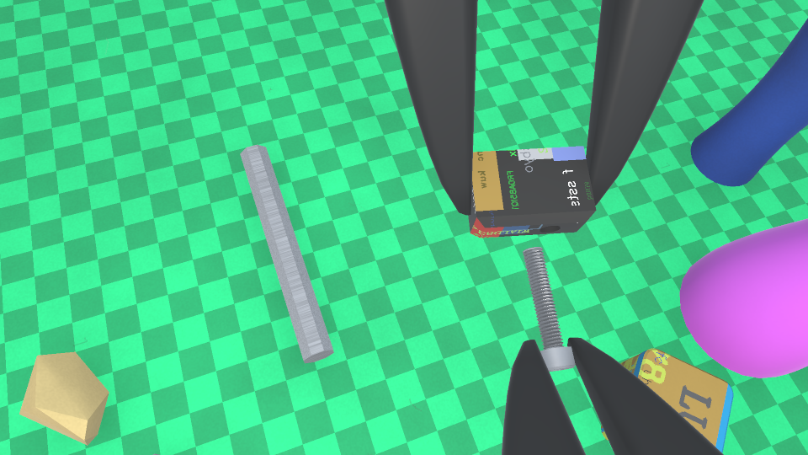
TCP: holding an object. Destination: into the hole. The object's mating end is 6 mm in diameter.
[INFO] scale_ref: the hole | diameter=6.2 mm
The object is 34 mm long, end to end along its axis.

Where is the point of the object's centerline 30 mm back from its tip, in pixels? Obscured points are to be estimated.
(554, 353)
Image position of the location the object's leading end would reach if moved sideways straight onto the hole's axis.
(552, 247)
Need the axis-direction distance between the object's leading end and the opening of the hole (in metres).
0.006 m
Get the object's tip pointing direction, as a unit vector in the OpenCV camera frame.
[-0.13, -0.93, 0.34]
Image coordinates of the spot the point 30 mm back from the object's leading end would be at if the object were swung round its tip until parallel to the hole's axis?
(548, 354)
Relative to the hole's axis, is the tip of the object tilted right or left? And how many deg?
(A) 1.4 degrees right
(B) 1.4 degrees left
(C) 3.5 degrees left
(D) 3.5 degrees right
C
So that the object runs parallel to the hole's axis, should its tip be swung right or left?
Right
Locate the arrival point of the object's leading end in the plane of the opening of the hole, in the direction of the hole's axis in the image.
(529, 231)
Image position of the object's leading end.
(532, 249)
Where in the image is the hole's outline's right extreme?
(560, 227)
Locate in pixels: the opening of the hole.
(549, 229)
